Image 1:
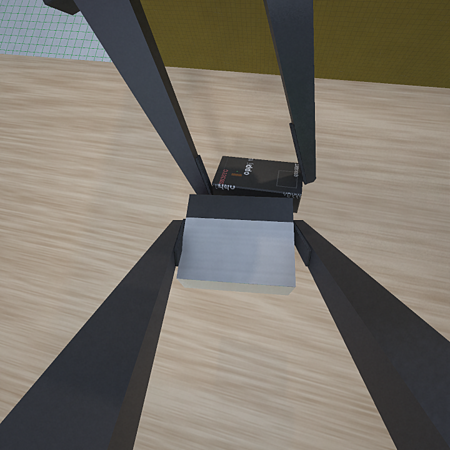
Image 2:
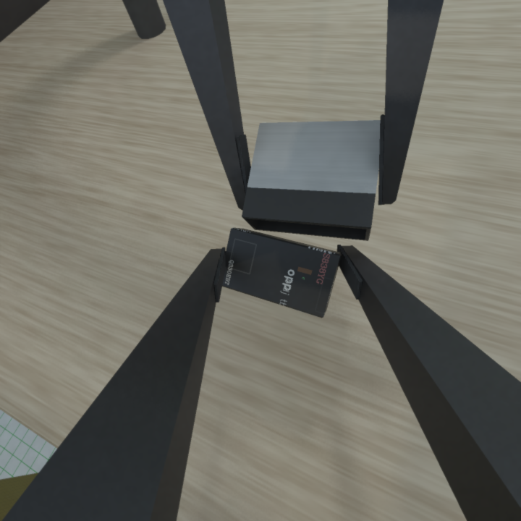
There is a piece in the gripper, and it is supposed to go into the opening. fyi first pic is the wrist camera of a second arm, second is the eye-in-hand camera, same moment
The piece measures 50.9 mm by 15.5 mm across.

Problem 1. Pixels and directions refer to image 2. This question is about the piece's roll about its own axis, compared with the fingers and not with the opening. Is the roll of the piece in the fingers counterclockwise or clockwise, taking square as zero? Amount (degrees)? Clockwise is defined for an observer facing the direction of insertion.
18 degrees counterclockwise
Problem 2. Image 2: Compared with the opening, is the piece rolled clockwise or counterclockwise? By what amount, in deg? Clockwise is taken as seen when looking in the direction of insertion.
2 degrees clockwise
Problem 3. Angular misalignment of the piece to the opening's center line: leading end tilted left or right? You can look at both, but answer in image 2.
right
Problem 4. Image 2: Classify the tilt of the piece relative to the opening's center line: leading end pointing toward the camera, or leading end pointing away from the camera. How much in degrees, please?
16 degrees toward
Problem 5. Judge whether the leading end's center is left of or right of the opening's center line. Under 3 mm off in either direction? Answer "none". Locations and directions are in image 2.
left
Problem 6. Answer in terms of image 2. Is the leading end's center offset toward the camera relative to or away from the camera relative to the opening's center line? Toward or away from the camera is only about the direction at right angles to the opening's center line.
away
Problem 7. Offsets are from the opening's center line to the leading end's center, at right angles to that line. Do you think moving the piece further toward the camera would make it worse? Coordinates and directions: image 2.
No
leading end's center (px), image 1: [254, 199]
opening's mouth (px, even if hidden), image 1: [240, 204]
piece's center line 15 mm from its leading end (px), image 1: [258, 182]
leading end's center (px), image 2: [286, 239]
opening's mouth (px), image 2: [305, 229]
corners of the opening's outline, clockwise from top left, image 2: [245, 218], [366, 229], [364, 239], [256, 229]
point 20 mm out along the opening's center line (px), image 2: [298, 272]
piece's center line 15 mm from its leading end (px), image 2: [279, 270]
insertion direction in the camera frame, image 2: [0.18, -0.97, 0.14]
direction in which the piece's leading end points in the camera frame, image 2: [0.22, -0.96, -0.15]
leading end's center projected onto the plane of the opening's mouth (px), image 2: [288, 229]
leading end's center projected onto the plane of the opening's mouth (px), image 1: [254, 207]
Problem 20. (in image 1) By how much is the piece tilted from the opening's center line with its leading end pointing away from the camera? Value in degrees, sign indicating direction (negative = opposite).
-15
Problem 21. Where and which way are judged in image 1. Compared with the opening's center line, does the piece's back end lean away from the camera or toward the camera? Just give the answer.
away
